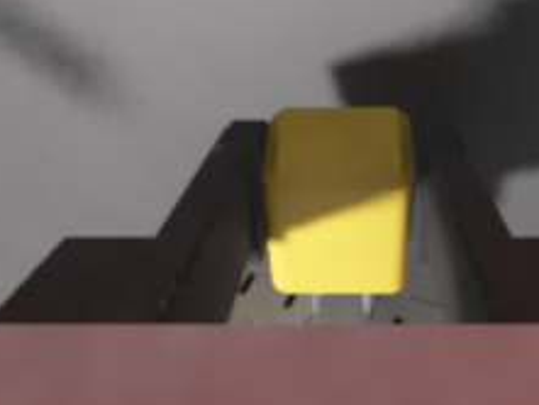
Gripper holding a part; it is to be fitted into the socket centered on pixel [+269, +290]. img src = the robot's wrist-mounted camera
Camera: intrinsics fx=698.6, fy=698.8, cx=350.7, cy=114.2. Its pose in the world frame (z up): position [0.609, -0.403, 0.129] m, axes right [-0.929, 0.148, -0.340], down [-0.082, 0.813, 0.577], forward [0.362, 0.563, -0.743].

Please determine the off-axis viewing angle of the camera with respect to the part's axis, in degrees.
37.0
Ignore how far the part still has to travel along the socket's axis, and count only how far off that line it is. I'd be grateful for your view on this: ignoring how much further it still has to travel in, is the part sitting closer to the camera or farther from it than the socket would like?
closer
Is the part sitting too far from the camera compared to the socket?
No
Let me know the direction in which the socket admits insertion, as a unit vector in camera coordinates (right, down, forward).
[0.00, 0.79, 0.61]
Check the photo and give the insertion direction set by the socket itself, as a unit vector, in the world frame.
[0.16, 0.99, 0.00]
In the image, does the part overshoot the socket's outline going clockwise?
No.
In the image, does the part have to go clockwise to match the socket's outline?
Yes.
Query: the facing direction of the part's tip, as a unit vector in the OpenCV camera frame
[0.00, 0.79, 0.62]
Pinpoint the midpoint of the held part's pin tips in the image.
(341, 302)
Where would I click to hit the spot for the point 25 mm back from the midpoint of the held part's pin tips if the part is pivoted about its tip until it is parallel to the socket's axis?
(340, 234)
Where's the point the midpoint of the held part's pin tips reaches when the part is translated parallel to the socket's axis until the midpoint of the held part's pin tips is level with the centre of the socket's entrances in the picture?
(341, 308)
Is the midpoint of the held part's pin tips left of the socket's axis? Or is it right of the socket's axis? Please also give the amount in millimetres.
18.2 mm right
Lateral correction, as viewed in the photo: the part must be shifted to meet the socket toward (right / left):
Left
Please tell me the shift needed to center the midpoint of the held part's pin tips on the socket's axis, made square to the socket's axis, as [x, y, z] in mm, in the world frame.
[19.4, -3.1, 1.2]
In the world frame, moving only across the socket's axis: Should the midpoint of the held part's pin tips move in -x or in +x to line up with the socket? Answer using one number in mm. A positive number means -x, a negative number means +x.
-19.4
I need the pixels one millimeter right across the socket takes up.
3.9
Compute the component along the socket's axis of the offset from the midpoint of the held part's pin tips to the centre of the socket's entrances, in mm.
2.3
